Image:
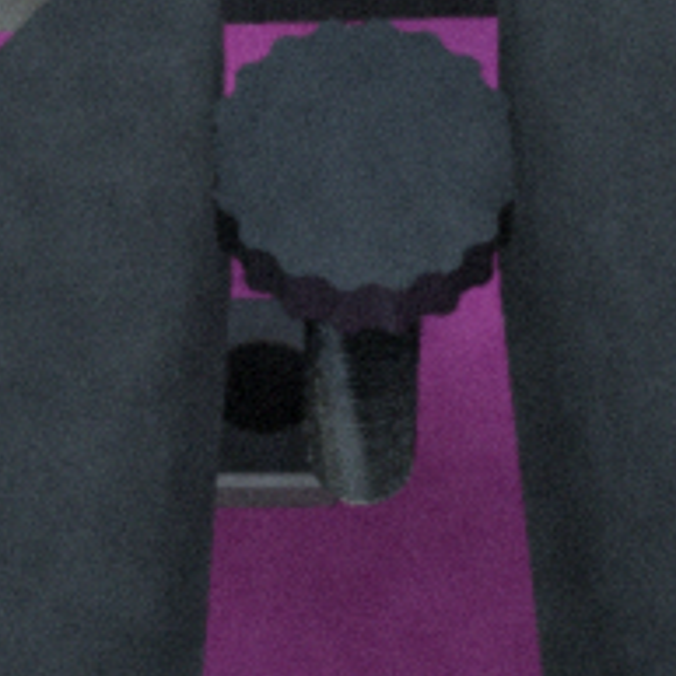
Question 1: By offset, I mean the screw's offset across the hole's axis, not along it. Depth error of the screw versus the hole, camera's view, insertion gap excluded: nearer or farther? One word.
nearer

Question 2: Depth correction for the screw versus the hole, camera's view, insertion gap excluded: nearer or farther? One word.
farther

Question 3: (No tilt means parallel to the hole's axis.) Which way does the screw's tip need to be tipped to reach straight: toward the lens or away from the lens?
Toward the lens, by 8°.

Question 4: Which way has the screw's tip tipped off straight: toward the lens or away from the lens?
Away from the lens, by 8°.

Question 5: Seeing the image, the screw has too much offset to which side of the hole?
The right
